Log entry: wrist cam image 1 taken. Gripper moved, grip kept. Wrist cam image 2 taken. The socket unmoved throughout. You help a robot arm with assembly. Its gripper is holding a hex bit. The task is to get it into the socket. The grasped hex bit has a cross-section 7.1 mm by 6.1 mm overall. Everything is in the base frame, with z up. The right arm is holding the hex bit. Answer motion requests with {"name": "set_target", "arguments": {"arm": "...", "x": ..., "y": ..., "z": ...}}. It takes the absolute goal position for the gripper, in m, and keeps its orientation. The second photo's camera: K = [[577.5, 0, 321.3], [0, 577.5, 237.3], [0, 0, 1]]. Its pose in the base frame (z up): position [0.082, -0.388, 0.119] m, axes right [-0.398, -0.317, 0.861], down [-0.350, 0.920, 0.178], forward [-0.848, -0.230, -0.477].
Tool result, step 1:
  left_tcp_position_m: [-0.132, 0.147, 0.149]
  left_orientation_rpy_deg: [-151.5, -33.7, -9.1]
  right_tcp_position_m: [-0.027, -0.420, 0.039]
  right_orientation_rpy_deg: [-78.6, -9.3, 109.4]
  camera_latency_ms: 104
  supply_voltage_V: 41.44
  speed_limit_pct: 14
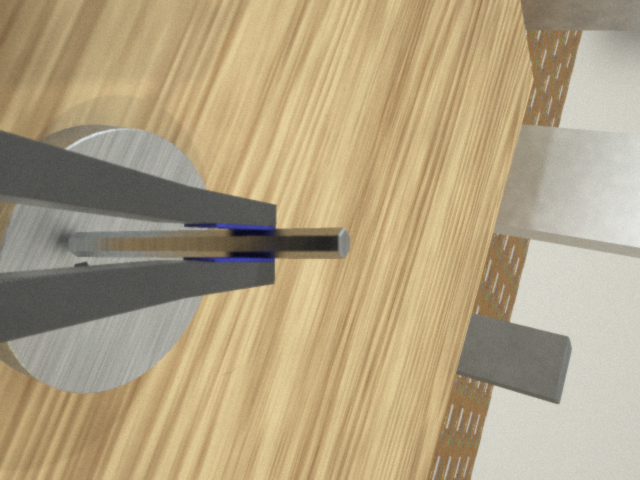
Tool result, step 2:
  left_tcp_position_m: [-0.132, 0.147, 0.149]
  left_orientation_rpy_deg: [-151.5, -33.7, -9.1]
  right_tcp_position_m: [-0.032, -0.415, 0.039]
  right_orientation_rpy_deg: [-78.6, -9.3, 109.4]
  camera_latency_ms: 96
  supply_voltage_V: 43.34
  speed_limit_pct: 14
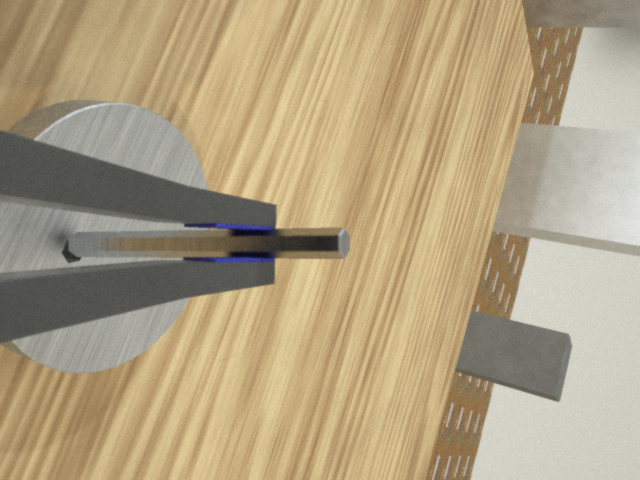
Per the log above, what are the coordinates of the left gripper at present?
[-0.132, 0.147, 0.149]
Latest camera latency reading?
96 ms
